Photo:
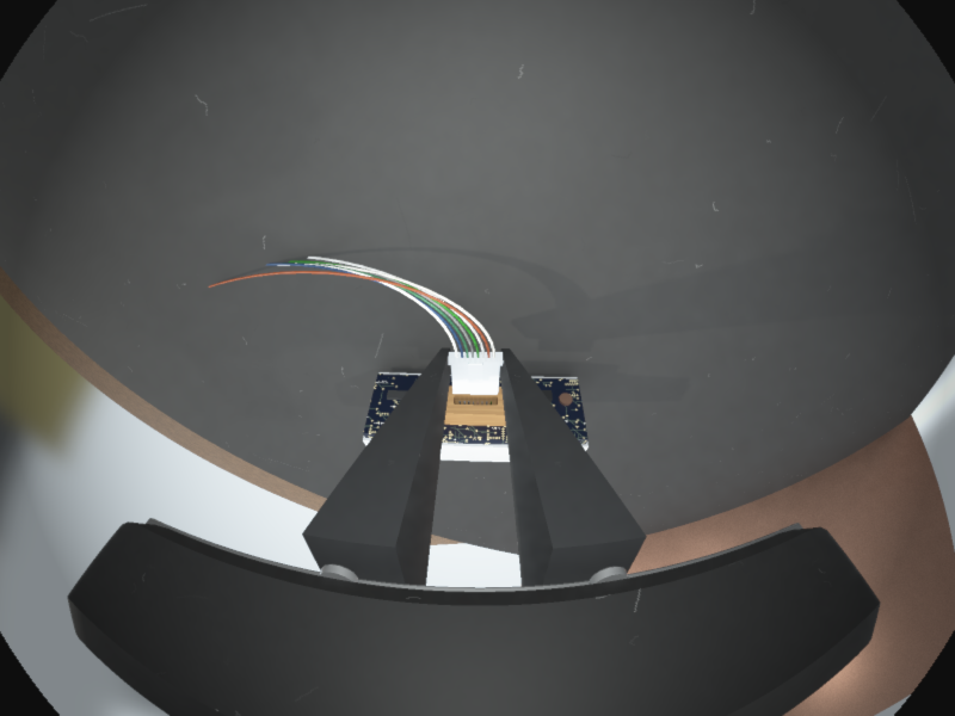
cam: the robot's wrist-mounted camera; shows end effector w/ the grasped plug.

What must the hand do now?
It's lined up and straight, so guide it straight in.

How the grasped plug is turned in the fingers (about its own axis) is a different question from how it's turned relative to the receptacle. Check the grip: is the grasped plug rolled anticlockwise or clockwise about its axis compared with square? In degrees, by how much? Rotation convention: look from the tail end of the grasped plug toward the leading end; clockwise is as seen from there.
0°

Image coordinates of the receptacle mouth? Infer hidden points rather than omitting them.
(475, 400)

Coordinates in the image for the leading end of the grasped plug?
(475, 390)

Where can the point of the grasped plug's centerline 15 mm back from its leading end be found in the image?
(475, 368)

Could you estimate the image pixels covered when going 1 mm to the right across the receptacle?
2.2

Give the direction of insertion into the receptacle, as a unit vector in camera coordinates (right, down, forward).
[0.00, 0.65, 0.76]

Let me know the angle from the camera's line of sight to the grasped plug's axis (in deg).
35

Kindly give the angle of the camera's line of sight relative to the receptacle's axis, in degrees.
33

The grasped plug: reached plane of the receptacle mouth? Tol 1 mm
no

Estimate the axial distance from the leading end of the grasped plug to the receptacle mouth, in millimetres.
7.8

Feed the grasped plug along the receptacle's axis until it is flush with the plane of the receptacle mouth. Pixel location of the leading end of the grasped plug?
(475, 400)

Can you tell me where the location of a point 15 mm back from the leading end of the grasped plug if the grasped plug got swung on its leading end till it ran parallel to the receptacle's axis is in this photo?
(475, 368)

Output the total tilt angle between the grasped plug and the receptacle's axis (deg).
0
